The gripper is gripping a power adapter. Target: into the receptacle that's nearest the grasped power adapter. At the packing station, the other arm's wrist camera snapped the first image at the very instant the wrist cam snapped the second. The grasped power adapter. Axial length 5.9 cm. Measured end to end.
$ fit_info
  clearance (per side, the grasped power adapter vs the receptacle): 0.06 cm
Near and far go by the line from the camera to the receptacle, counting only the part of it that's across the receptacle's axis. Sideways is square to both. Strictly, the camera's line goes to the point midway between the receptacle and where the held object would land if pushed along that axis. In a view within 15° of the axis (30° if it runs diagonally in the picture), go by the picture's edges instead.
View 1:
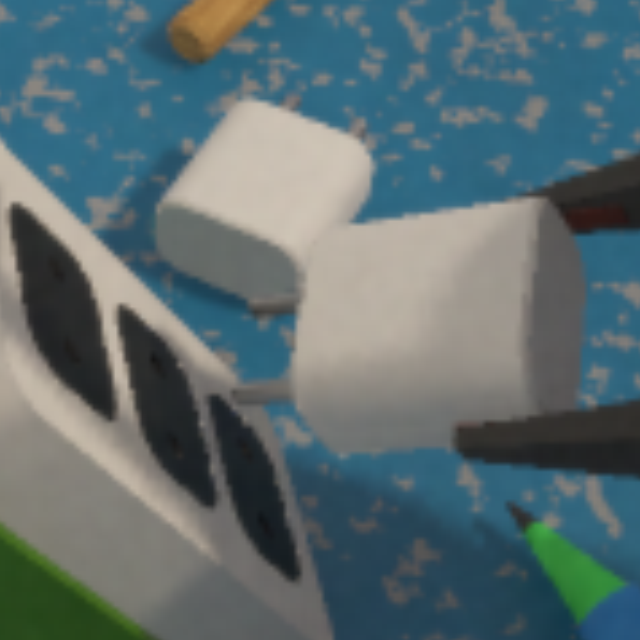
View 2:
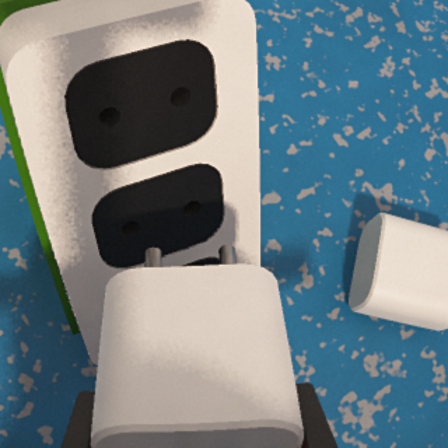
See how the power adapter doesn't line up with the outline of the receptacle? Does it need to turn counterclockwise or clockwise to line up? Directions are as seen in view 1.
counterclockwise

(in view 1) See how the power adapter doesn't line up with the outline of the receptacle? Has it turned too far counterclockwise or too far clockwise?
clockwise

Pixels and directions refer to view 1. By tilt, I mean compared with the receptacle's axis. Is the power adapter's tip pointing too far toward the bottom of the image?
No

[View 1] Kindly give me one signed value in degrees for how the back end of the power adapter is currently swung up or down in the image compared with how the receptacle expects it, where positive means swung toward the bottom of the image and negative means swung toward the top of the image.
+17°

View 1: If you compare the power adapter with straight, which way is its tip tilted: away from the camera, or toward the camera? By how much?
Away from the camera, 14 degrees

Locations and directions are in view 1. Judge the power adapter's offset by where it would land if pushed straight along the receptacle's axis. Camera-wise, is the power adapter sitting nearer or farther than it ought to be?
nearer

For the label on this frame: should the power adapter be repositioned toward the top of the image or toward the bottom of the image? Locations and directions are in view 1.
Bottom
